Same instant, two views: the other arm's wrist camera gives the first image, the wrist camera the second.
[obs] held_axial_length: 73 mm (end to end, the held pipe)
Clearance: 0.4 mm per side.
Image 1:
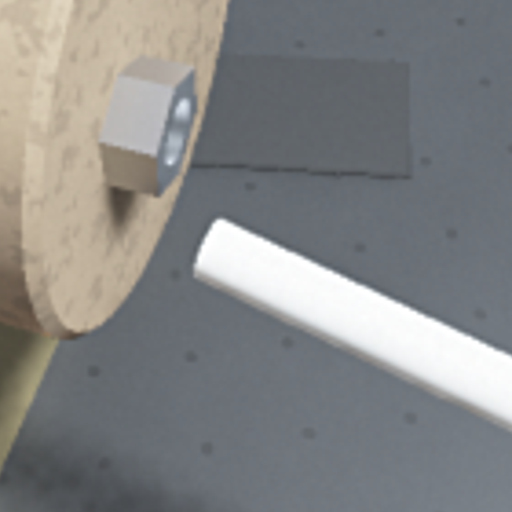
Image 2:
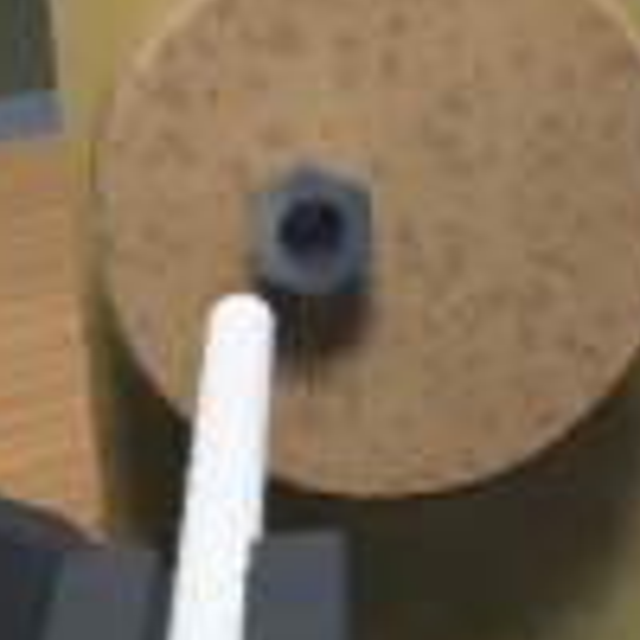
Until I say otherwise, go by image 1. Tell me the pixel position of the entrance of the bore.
[177, 131]
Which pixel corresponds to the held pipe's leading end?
[207, 248]
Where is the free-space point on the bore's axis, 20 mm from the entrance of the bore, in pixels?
[343, 172]
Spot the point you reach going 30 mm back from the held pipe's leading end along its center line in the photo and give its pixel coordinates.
[448, 364]
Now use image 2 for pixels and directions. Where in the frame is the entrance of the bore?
[313, 232]
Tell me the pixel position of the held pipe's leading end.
[241, 325]
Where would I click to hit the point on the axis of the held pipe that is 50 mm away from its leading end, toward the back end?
[218, 567]
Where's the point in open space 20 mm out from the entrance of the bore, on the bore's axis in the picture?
[332, 277]
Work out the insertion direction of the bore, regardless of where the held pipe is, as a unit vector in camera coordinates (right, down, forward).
[-0.20, -0.11, 0.97]
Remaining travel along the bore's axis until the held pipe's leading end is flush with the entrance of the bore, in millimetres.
7 mm
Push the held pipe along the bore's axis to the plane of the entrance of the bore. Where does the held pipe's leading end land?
[237, 309]
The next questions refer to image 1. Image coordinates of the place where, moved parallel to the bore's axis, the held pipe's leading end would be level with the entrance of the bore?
[154, 234]
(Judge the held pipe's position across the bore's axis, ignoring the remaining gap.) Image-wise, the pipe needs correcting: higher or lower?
Higher
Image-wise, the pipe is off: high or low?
Low
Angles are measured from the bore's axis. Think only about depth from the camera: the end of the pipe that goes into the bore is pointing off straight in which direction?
Toward the camera
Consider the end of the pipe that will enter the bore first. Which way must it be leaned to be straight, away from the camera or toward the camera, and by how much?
Away from the camera, 3°
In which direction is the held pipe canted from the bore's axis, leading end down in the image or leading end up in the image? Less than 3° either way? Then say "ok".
Up
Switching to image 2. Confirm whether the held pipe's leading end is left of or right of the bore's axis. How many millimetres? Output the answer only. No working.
Left, 11 mm
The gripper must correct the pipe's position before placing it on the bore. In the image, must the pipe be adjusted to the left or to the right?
To the right
